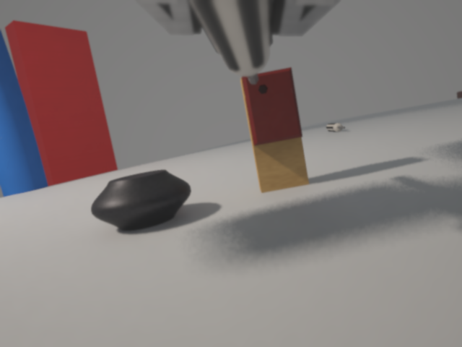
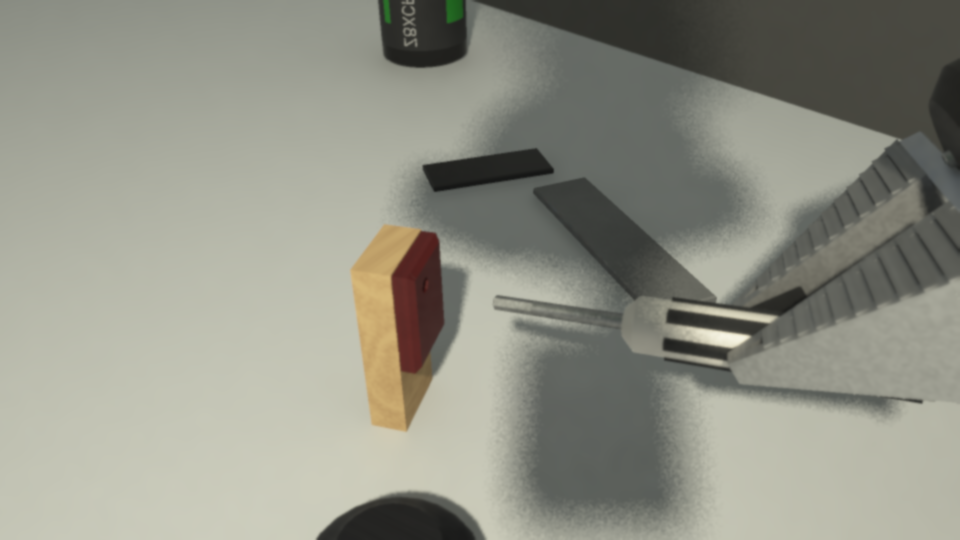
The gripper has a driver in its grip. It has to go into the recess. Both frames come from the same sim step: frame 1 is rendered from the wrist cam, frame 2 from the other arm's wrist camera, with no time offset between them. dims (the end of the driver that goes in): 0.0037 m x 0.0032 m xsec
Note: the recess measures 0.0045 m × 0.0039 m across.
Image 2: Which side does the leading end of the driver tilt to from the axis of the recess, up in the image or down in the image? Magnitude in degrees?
0°

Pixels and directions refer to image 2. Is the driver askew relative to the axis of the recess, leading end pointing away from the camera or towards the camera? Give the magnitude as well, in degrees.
8° away

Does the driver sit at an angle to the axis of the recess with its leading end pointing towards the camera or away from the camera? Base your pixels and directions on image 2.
away

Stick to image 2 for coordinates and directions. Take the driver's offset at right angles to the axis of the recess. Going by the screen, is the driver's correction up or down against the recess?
The correction is up on the screen.

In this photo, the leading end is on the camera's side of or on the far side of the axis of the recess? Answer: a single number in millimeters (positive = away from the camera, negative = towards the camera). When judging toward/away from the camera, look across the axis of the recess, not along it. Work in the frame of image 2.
-5.2

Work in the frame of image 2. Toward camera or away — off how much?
5.2 mm toward the camera.

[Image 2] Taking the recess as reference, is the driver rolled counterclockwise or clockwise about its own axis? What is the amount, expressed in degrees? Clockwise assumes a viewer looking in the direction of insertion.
Can't tell exactly from this view: probably between 29° clockwise and 1° clockwise. A closer look or another angle would help.
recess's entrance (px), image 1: (263, 89)
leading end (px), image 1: (253, 79)
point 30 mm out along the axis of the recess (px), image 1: (270, 78)
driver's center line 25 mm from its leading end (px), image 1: (248, 62)
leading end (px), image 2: (495, 302)
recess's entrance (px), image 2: (425, 285)
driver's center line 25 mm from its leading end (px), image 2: (594, 317)
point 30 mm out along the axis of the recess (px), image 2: (539, 302)
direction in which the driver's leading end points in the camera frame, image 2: [-0.92, -0.13, 0.37]
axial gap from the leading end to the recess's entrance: 20.0 mm
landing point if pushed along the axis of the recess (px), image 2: (418, 290)
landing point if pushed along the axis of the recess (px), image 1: (251, 86)
